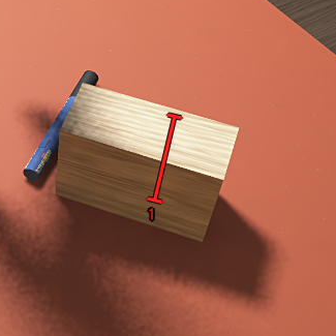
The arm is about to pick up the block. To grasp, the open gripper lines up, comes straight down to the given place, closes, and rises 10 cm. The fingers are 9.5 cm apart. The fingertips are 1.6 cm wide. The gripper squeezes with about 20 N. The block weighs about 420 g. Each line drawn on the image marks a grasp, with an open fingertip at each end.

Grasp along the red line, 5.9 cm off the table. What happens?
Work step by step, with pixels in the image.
Open fingertips: (154, 200) and (174, 116)
Way in: clear.
The fingers overlap it by 3.0 cm from their tips.
Width at the pads: 5.9 cm
Once gripped, the pads press on it about 5° from head-on.
Weight: about 420 g
Center of mass: (142, 162), 1.7 cm horizontally from the middle of where it's gripped
The pads can hold that.
Answer: It's held firmly, and lifts cleanly.
